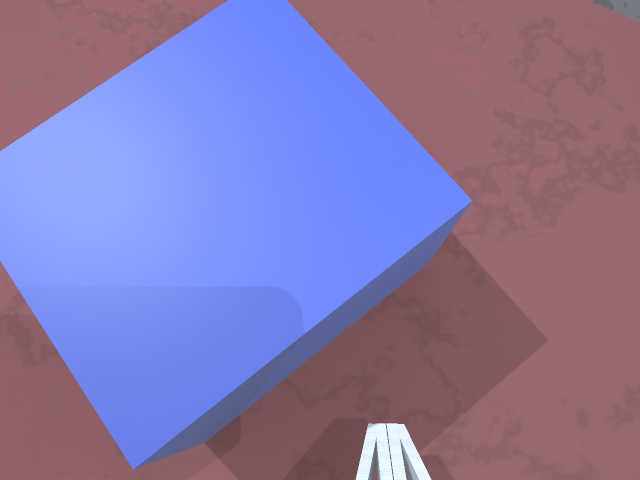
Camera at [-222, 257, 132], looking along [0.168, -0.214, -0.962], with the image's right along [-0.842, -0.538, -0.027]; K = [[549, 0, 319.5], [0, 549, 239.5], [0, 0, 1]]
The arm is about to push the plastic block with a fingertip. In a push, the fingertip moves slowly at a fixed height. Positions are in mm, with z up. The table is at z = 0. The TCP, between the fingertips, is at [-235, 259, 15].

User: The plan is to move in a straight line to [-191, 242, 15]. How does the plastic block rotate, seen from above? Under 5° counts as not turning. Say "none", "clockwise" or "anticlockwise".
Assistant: none

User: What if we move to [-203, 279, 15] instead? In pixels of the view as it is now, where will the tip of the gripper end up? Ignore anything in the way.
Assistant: [198, 433]
